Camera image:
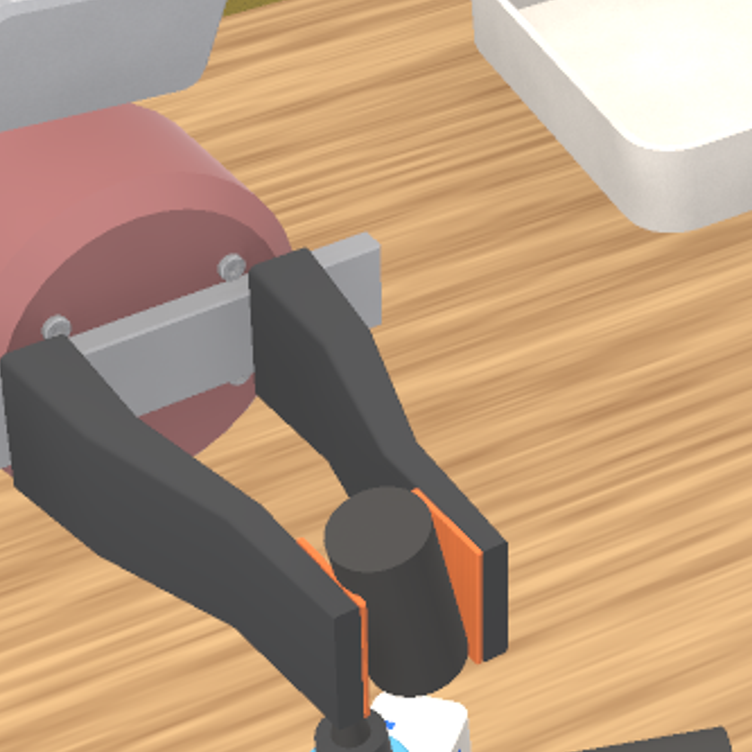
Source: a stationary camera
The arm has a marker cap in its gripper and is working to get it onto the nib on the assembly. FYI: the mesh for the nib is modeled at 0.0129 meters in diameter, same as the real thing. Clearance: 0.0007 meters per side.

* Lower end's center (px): (417, 655)
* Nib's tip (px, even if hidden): (347, 706)
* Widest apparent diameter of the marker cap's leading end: 105 px
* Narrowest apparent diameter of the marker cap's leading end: 81 px
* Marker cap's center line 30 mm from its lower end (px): (379, 535)
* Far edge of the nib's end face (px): (346, 697)
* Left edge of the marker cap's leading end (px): (366, 667)
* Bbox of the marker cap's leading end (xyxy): [366, 613, 469, 698]
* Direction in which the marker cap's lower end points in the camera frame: [0.12, 0.73, 0.67]
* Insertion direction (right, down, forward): [0.02, 0.81, 0.59]
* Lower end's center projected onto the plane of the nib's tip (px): (418, 665)
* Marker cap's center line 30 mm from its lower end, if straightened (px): (402, 518)
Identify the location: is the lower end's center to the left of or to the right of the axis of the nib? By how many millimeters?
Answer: Right, 12.1 mm
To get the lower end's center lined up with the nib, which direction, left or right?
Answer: Left
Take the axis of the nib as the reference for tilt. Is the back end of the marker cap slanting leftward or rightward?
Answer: It slants leftward.
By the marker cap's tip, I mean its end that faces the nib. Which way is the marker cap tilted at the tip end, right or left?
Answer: Right
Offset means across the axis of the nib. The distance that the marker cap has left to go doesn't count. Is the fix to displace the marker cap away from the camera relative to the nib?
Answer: No
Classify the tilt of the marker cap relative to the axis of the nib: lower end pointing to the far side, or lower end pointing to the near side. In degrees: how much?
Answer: Far side, 5 deg
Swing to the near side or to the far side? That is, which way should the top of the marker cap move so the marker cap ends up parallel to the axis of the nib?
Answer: Far side
